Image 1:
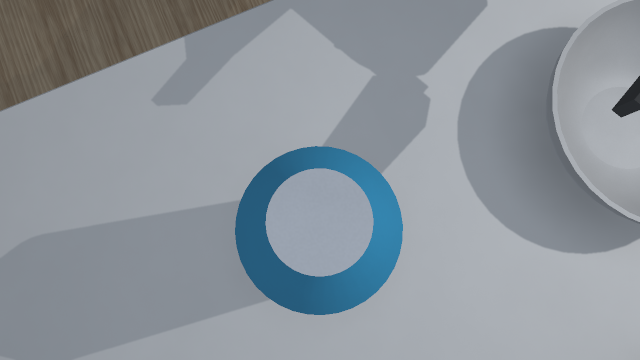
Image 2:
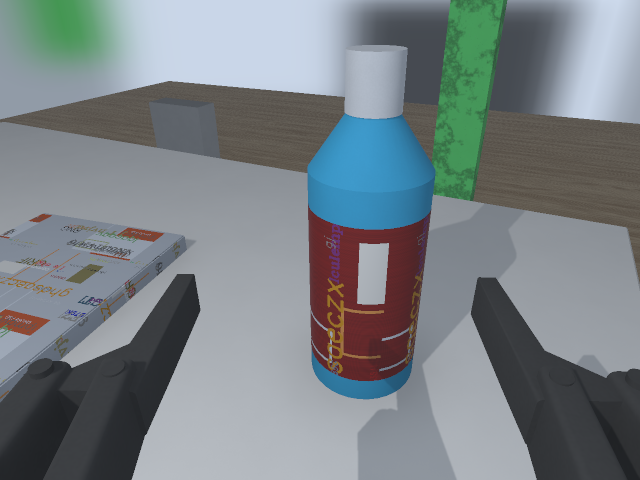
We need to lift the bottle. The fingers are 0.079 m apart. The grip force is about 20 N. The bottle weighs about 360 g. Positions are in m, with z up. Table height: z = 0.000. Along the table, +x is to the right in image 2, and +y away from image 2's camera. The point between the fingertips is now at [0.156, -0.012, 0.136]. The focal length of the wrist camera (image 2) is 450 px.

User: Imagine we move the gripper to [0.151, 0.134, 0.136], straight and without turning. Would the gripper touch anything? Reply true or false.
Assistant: true

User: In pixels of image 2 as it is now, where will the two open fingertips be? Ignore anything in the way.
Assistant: [250, 143] and [388, 143]

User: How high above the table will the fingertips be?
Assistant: 0.136 m

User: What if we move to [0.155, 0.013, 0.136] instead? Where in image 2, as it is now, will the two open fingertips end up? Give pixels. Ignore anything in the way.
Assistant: [213, 248] and [448, 250]

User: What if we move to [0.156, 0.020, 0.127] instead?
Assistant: [222, 261] and [442, 264]

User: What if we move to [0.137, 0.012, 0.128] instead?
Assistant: [165, 272] and [395, 275]

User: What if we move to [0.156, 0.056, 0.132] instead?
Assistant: [237, 207] and [423, 209]

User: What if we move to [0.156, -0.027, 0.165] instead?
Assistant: [164, 226] and [514, 229]

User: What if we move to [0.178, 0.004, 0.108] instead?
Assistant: [283, 332] and [511, 336]

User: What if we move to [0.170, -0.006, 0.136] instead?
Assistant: [249, 279] and [514, 282]
